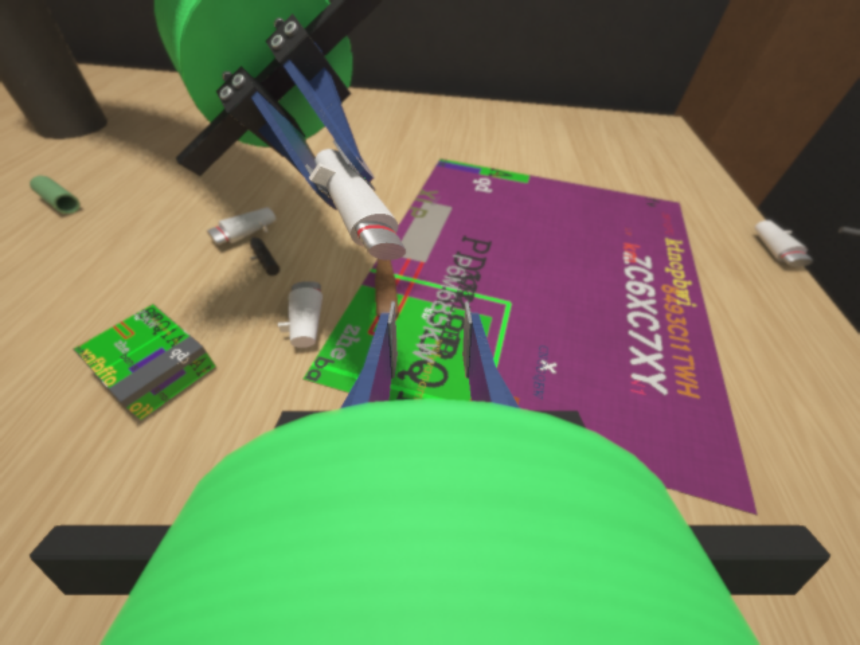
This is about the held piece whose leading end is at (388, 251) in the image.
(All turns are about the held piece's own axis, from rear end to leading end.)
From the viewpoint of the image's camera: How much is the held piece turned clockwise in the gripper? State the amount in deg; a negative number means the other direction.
-17.4
